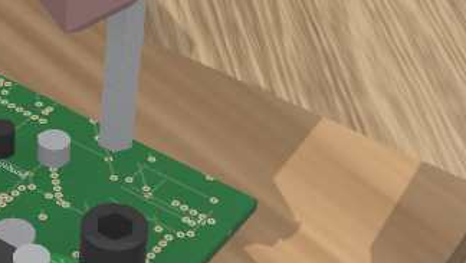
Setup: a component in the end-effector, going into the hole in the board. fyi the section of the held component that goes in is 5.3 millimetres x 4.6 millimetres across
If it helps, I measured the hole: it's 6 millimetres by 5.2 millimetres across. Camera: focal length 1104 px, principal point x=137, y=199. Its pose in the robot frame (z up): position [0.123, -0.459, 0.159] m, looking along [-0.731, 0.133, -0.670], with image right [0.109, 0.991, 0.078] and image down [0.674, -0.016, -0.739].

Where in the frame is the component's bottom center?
x=115, y=142

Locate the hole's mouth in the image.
x=115, y=226

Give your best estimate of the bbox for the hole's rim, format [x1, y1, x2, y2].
[96, 213, 132, 239]

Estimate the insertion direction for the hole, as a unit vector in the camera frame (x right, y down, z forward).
[-0.08, 0.74, 0.67]

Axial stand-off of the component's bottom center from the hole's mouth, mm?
16.4 mm

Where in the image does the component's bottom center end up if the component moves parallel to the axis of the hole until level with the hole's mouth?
x=108, y=227

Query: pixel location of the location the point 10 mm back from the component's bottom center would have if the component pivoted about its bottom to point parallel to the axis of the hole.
x=120, y=84

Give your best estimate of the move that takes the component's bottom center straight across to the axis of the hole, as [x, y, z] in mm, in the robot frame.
[-0.3, 1.1, 0.0]

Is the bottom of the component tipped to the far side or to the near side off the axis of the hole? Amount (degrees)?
2 deg to the near side

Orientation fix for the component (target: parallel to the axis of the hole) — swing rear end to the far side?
No

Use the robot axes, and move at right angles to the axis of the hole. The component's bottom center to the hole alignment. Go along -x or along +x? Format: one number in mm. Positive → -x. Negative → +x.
0.3

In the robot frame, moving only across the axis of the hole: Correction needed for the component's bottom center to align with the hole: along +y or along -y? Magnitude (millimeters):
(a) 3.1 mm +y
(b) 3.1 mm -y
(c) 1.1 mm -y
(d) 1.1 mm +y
d

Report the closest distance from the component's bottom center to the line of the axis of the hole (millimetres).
1.1
